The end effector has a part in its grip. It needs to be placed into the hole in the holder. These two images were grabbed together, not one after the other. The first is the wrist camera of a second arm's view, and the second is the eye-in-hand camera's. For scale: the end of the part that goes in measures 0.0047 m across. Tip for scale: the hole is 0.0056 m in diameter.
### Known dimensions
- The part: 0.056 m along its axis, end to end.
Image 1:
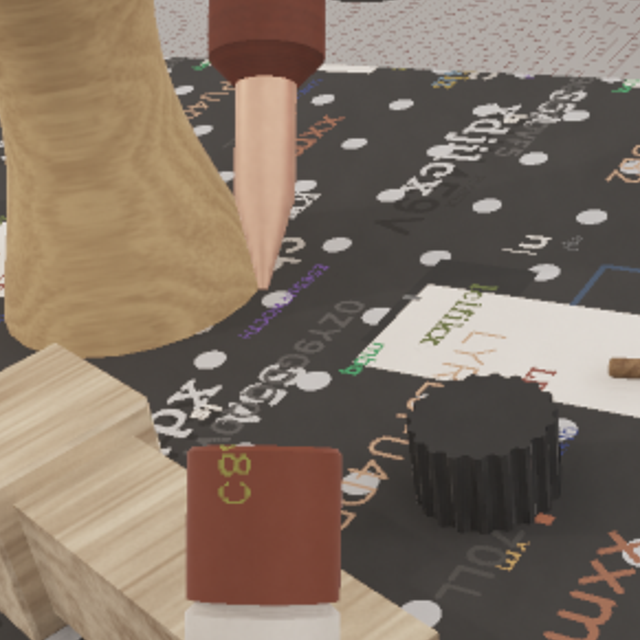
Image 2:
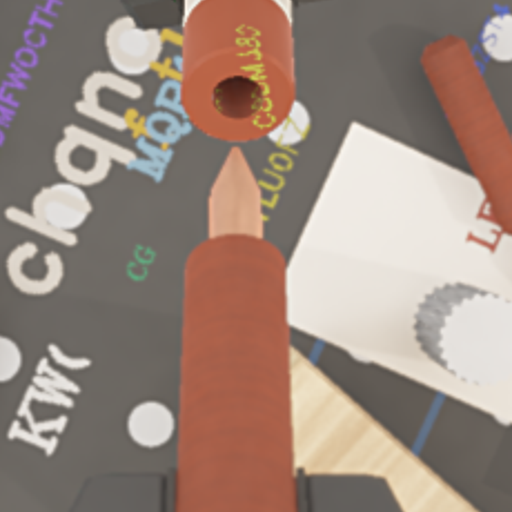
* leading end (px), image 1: [263, 288]
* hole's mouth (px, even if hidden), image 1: [264, 448]
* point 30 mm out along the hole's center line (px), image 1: [269, 67]
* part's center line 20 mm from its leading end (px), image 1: [266, 27]
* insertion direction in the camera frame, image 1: [-0.01, 1.00, 0.01]
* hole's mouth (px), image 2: [237, 97]
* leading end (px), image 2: [235, 149]
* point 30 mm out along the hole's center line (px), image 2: [238, 294]
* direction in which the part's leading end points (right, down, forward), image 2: [0.00, -0.69, 0.72]
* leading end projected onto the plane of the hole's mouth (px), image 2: [235, 77]
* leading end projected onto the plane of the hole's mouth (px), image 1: [261, 447]
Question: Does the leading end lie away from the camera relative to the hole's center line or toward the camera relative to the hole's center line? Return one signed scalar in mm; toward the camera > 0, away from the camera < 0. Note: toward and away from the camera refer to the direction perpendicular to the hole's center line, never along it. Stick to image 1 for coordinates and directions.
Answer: 3
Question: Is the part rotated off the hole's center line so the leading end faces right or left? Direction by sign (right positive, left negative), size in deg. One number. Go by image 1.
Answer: 0.0
